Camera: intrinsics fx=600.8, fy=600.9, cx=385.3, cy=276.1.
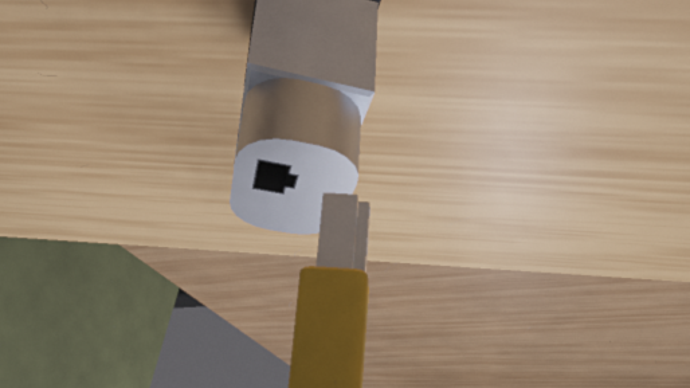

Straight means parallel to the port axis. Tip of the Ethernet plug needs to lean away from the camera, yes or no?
Yes
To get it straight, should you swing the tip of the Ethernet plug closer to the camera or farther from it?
farther
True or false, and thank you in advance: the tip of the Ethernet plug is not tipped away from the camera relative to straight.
True
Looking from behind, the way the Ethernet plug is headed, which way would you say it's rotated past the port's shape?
Counterclockwise.
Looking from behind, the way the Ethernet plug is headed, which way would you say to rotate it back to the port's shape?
Clockwise.
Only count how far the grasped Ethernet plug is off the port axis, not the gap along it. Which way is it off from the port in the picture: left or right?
Right
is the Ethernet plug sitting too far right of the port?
yes
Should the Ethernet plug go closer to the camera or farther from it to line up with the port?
Farther
